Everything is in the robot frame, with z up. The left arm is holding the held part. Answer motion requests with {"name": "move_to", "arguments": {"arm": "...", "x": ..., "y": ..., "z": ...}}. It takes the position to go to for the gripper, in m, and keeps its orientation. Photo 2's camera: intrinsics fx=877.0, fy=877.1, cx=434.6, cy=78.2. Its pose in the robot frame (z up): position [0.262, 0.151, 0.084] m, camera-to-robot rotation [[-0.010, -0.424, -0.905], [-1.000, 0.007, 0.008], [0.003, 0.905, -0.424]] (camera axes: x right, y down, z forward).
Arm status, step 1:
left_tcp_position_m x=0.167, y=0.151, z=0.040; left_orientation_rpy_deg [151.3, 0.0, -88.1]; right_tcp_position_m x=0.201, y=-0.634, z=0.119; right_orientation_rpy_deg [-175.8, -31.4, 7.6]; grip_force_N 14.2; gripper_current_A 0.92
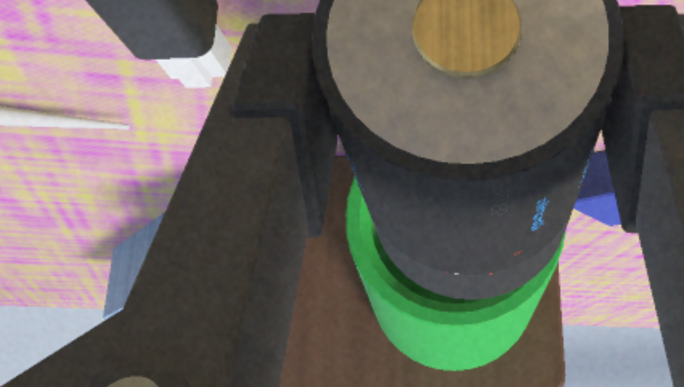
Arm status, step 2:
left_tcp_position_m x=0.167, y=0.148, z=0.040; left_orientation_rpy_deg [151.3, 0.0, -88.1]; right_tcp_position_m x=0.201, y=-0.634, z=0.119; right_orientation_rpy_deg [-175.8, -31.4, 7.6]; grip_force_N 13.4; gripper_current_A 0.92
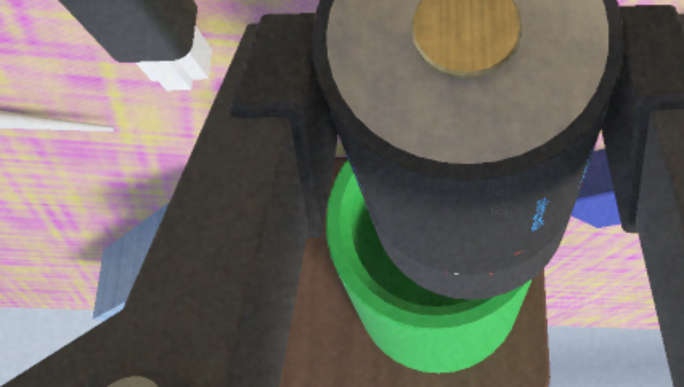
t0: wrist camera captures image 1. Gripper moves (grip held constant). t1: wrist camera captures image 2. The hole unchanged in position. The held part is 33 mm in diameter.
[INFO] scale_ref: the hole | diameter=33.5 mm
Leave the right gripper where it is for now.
{"name": "move_to", "arguments": {"arm": "right", "x": 0.201, "y": -0.634, "z": 0.119}}

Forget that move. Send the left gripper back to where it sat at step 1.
{"name": "move_to", "arguments": {"arm": "left", "x": 0.167, "y": 0.151, "z": 0.040}}
